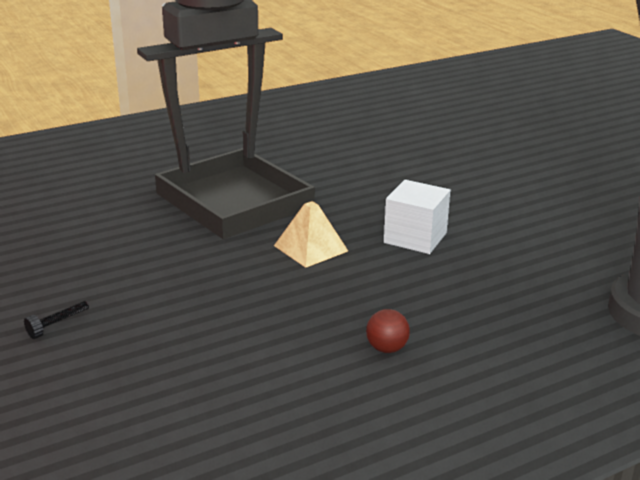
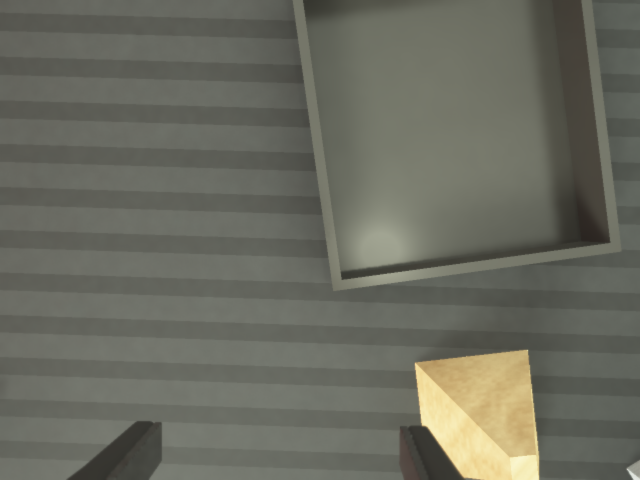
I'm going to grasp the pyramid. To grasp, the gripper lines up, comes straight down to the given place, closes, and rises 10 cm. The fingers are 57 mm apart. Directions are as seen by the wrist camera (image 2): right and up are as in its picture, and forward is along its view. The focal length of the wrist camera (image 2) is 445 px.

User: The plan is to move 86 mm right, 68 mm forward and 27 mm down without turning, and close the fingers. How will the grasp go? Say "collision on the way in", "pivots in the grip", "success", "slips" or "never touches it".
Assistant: success

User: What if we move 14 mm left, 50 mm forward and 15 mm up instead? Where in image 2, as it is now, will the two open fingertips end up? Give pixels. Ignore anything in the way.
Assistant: (172, 335) and (333, 337)

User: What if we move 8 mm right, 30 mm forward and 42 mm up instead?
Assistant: (223, 261) and (408, 263)

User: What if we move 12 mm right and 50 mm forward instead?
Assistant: (247, 377) and (409, 379)
